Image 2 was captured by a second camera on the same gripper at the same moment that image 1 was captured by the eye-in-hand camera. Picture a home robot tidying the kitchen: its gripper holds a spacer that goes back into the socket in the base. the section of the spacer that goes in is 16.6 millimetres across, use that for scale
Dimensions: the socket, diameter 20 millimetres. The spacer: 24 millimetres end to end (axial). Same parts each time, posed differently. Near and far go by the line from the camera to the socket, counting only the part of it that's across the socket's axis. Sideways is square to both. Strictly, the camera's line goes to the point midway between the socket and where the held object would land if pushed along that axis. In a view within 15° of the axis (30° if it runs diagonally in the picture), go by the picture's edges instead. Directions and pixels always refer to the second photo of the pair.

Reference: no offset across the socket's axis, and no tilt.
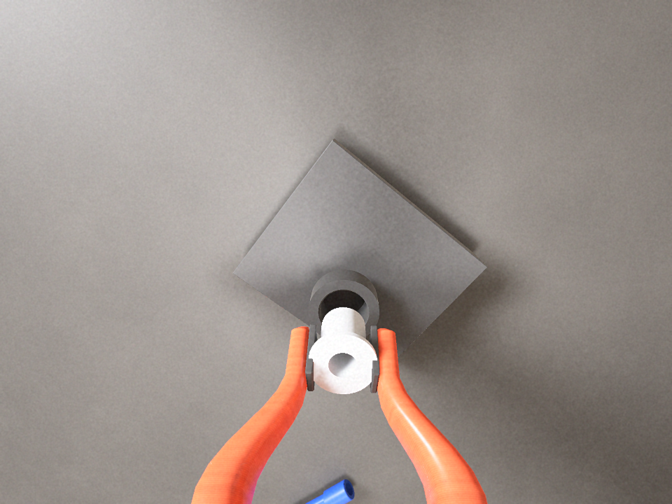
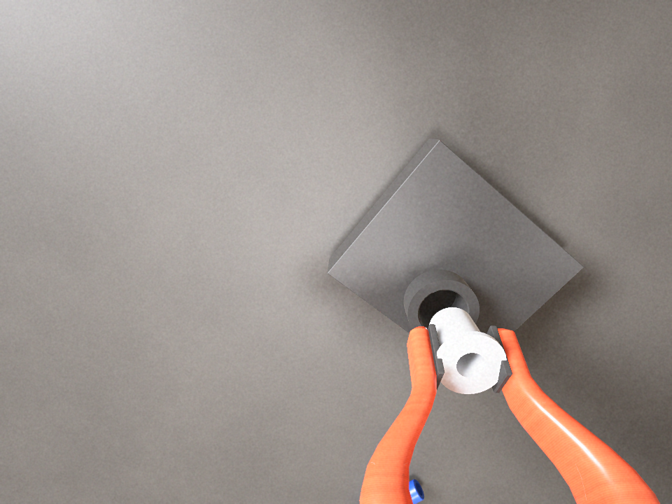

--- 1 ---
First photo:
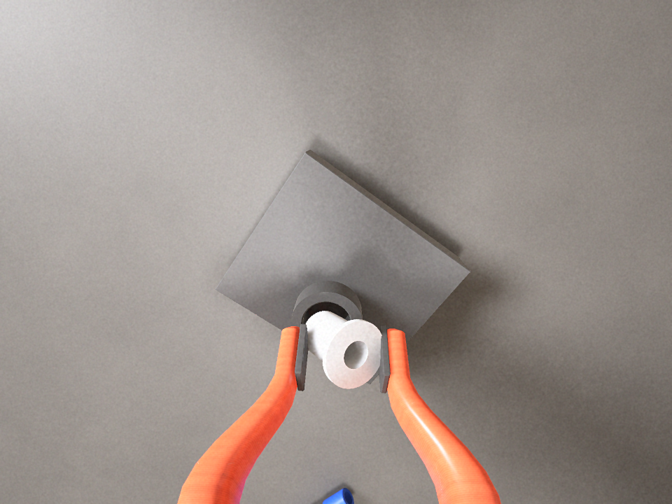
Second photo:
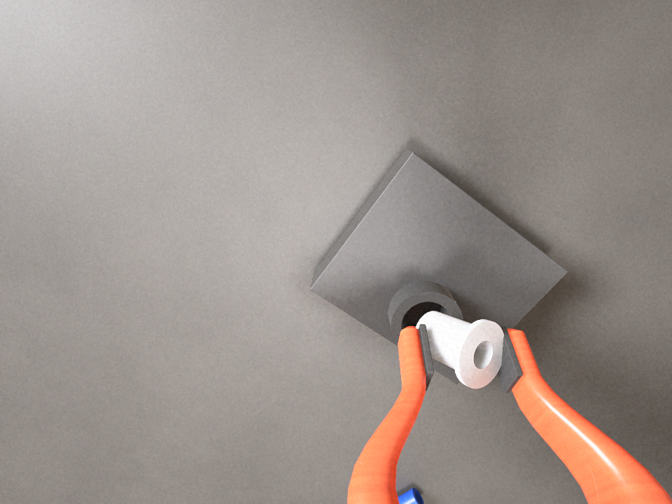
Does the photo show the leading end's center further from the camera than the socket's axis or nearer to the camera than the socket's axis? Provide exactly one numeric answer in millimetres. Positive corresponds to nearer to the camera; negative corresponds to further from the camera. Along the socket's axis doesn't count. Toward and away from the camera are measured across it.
3

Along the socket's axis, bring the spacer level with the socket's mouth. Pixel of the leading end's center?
(425, 318)

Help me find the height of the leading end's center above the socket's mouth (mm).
11 mm

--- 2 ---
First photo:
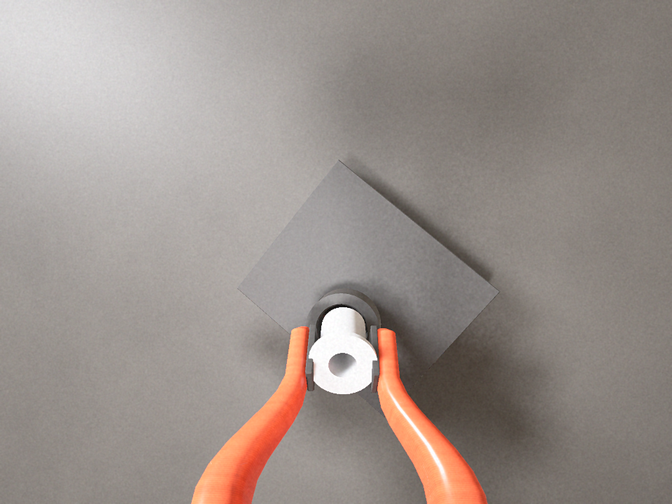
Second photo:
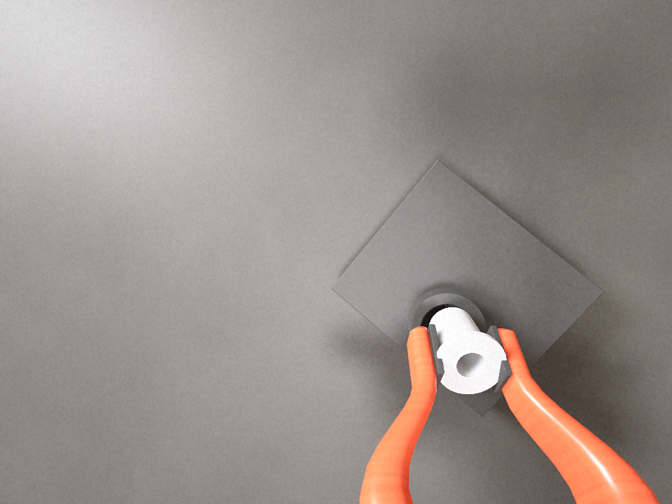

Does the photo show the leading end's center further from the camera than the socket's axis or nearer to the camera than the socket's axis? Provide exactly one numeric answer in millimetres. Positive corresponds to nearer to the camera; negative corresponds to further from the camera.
1

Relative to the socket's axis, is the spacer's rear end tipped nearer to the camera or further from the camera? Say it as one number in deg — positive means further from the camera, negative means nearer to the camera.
16

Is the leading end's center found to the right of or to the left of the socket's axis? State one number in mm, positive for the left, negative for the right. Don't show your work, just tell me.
-2

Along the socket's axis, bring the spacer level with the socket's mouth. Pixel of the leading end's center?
(449, 325)

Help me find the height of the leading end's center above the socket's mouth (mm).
2 mm

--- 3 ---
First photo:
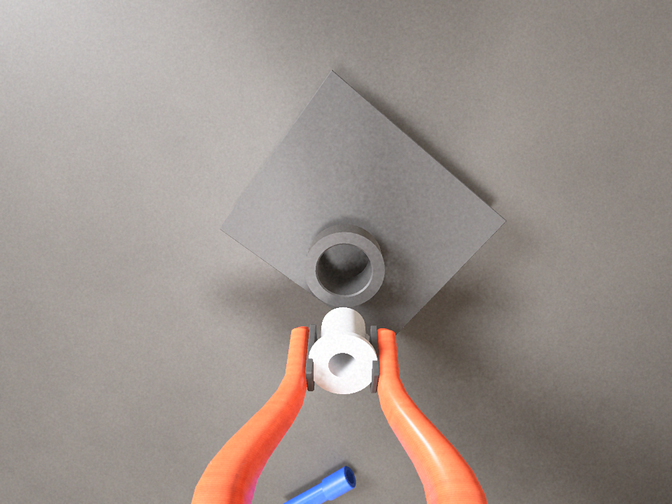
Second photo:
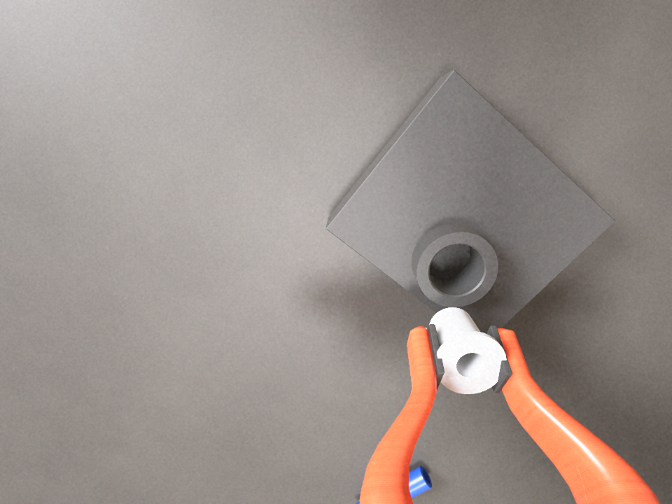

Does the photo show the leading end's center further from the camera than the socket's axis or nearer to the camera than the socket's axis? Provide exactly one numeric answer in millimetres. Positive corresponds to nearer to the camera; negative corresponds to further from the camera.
-19

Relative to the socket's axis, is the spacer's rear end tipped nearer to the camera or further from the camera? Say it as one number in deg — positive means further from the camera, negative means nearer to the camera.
0

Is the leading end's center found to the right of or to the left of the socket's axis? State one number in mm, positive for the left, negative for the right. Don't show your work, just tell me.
13

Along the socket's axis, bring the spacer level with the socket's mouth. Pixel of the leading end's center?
(450, 326)

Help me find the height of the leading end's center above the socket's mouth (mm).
0 mm

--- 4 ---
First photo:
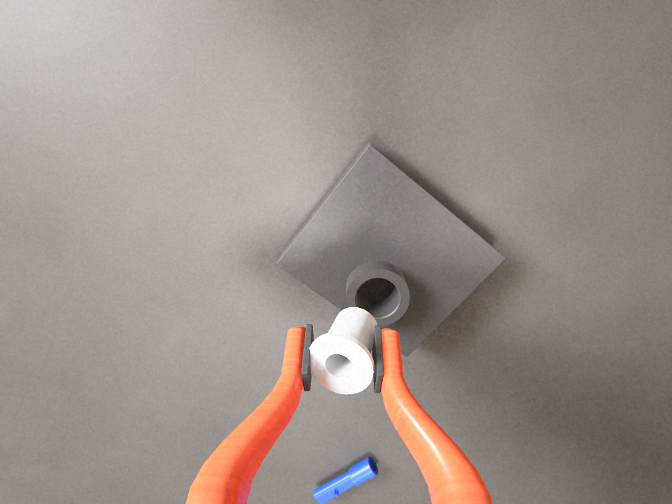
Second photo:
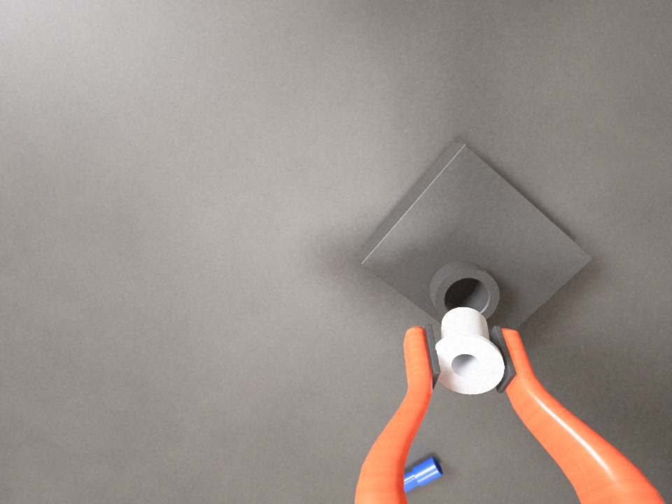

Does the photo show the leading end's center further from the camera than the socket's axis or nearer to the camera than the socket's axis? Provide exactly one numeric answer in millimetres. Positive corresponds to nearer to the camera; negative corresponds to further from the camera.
8

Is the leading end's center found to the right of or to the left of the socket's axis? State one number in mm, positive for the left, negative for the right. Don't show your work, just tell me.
7

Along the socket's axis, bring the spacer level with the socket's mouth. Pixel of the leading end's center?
(444, 293)

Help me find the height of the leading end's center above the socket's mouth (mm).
29 mm

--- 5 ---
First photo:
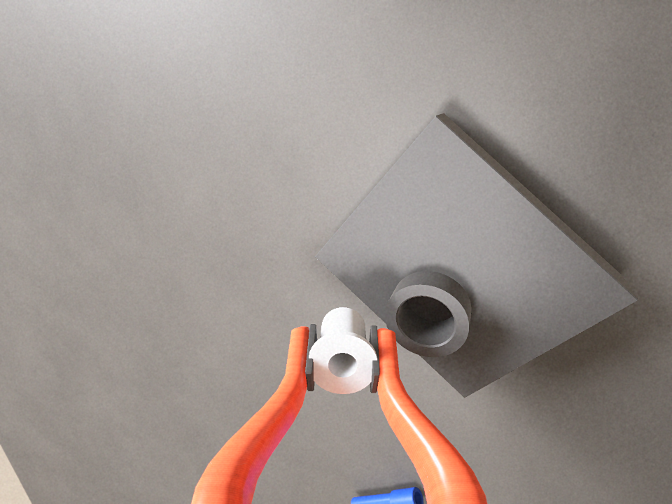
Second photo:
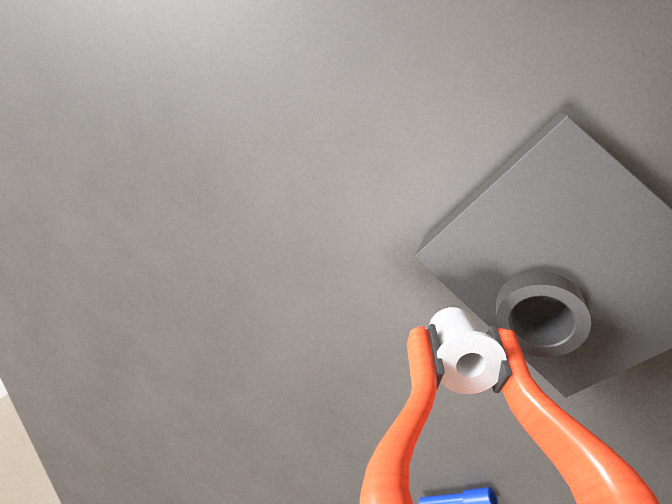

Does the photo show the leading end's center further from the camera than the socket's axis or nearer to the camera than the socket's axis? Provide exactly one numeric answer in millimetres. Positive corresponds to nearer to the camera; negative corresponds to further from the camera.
-4

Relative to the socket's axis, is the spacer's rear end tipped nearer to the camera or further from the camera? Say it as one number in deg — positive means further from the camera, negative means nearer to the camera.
-2

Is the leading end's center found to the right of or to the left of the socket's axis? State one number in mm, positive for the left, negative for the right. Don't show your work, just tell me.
30

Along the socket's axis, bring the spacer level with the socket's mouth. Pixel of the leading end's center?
(451, 322)

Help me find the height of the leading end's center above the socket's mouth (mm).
3 mm
